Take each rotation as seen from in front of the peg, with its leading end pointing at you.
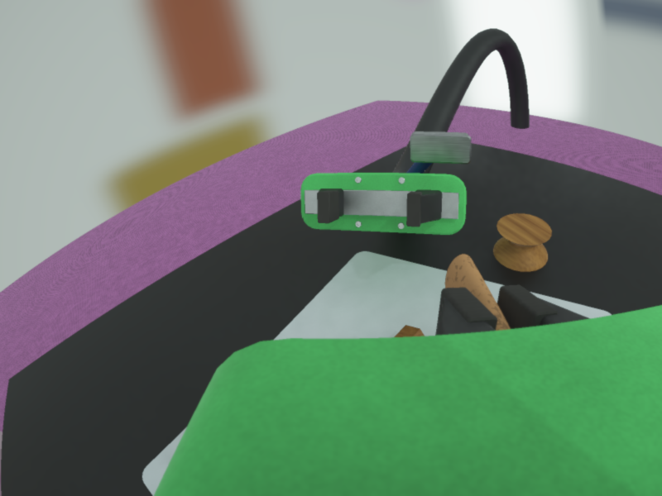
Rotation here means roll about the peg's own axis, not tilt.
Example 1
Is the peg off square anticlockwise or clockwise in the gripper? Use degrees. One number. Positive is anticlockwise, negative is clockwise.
-7
